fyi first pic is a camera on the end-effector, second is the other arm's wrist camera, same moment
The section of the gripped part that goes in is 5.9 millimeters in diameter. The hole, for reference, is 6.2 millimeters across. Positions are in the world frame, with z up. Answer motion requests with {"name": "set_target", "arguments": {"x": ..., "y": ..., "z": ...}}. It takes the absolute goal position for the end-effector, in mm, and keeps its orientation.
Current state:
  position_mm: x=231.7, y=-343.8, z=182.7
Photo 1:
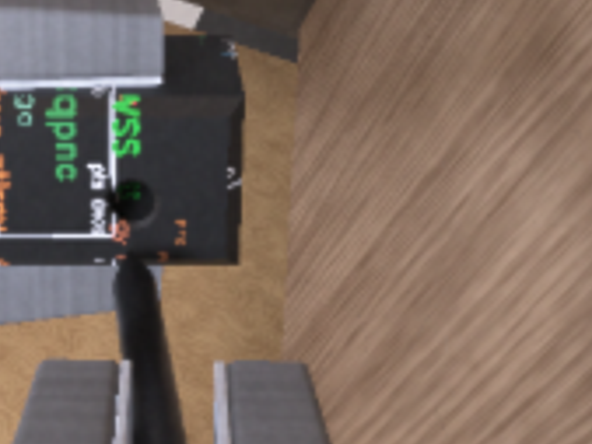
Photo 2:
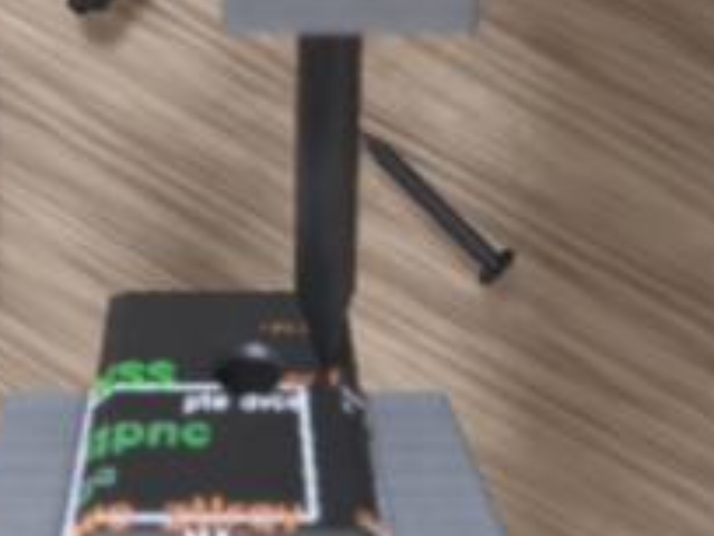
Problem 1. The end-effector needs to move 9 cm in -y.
{"name": "set_target", "arguments": {"x": 231.7, "y": -433.8, "z": 182.7}}
